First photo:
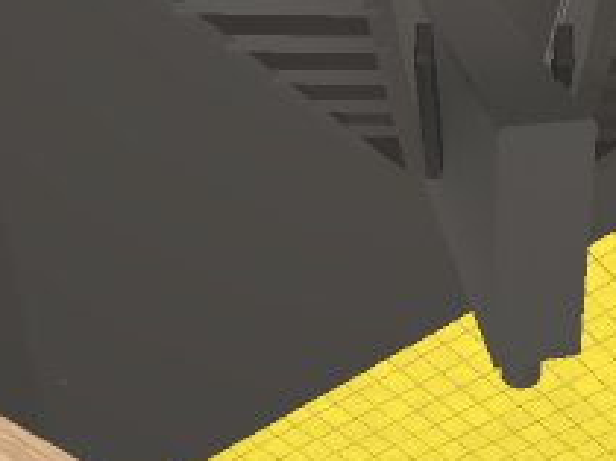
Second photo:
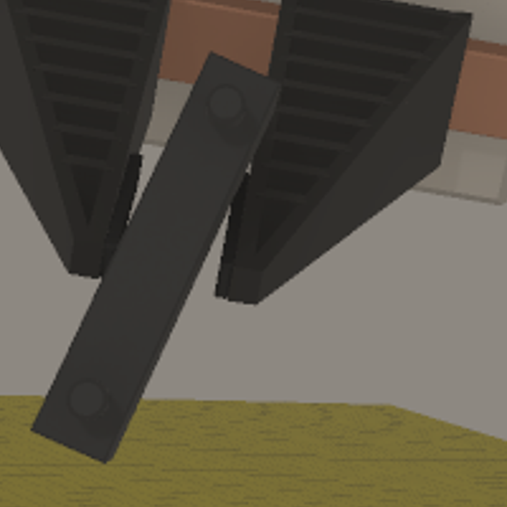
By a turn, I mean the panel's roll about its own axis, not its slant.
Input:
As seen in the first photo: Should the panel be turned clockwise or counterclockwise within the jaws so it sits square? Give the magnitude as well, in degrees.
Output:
Clockwise, 14°
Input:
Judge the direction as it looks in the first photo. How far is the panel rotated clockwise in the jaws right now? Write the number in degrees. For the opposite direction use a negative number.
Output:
-14
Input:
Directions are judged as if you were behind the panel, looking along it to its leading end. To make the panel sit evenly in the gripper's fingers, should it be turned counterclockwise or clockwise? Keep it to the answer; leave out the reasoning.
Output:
Clockwise
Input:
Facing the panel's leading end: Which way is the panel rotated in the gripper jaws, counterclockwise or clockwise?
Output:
Clockwise
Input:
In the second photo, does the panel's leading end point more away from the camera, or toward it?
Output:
Toward
